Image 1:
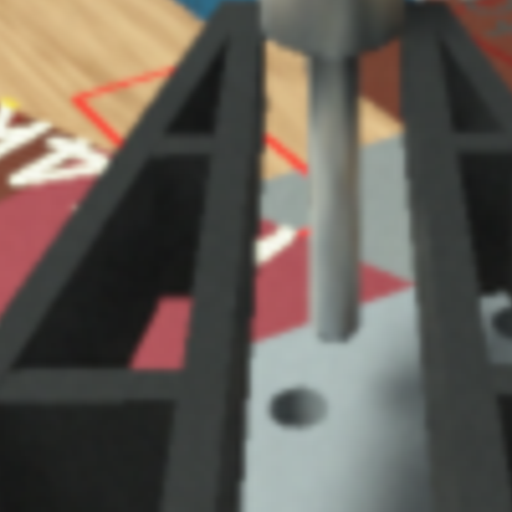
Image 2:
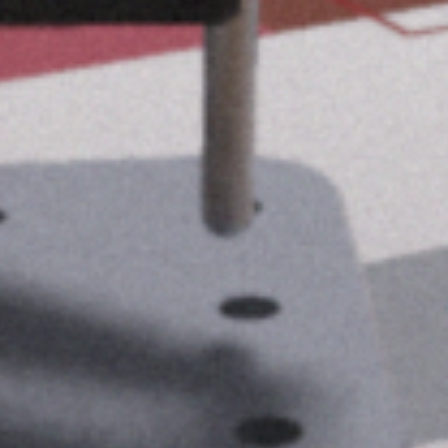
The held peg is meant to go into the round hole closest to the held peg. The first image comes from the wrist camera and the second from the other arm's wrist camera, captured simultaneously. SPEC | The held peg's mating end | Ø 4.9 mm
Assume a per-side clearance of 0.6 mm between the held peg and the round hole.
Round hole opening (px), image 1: (298, 407)
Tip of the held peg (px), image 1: (336, 338)
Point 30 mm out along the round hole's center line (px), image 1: (292, 145)
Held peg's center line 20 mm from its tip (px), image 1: (334, 156)
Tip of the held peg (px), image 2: (226, 235)
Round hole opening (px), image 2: (249, 308)
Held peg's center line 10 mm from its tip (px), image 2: (228, 132)
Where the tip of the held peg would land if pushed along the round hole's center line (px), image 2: (228, 322)
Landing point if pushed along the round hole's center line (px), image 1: (337, 409)
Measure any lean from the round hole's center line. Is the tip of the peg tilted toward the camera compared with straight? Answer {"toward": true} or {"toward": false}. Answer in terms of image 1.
{"toward": true}
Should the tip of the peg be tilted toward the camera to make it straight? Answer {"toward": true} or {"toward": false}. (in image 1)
{"toward": false}
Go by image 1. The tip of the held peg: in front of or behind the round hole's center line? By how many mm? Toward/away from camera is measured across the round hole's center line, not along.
0.4 mm in front
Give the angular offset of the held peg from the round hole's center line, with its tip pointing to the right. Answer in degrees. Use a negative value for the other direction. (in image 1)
0
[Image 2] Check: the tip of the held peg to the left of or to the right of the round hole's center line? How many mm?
2.0 mm left
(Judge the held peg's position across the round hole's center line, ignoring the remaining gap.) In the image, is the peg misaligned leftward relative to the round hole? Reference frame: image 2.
Yes
